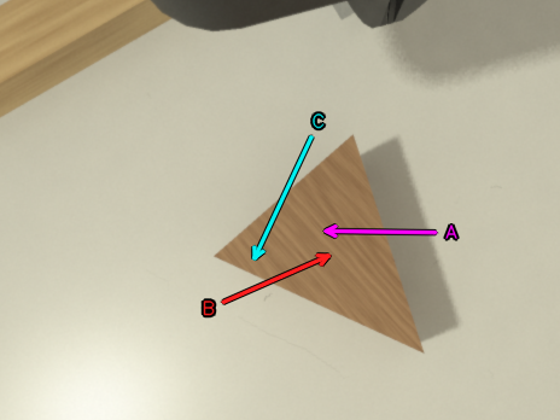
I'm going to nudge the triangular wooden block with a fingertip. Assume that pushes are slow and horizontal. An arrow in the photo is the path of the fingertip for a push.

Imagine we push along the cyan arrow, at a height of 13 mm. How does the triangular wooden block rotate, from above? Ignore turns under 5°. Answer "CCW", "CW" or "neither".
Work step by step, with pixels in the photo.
The push goes from (311, 137) to (254, 258).
In the photo, it goes mostly down.
The center of mass is at (332, 251).
The push's line passes left of the center of mass.
Pushing down, left of the center of mass, turns it counterclockwise.
Answer: CCW
